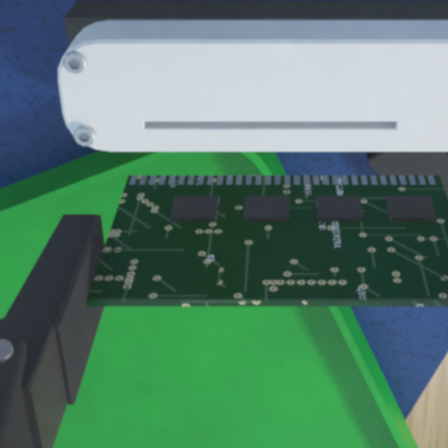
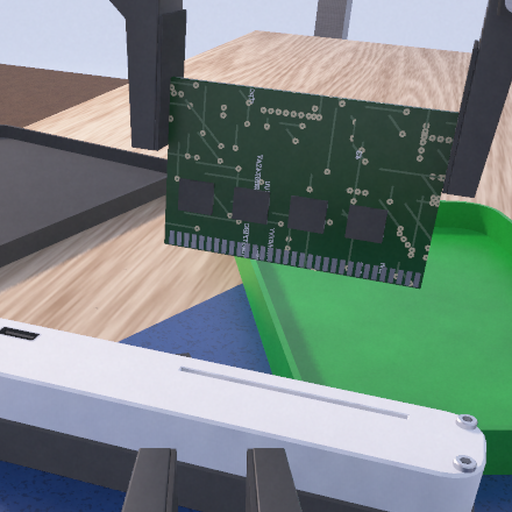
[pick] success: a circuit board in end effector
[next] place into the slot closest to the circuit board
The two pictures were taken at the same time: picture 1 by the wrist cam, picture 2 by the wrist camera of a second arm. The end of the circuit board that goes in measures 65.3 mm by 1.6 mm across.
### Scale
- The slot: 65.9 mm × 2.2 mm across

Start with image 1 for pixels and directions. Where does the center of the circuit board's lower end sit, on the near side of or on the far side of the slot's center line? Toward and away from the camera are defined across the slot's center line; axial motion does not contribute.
near side

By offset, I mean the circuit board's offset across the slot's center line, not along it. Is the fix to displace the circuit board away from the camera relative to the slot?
Yes

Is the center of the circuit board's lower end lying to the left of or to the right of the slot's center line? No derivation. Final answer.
right

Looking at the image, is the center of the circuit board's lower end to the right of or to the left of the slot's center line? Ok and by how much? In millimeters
right, 3.5 mm
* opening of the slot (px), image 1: (270, 125)
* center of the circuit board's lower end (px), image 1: (284, 177)
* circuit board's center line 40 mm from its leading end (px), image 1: (284, 300)
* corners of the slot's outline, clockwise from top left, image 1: (145, 121), (394, 121), (393, 129), (146, 129)
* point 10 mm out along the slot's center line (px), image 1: (269, 143)
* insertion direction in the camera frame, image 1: [0.00, -0.47, 0.88]
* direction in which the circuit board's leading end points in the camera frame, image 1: [0.00, -0.47, 0.88]
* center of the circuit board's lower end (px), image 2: (288, 264)
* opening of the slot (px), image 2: (290, 391)
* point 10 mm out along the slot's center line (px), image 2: (294, 360)
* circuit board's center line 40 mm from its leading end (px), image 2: (308, 97)
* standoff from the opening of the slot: 40.8 mm
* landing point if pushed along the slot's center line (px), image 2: (271, 403)
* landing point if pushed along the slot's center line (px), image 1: (284, 96)
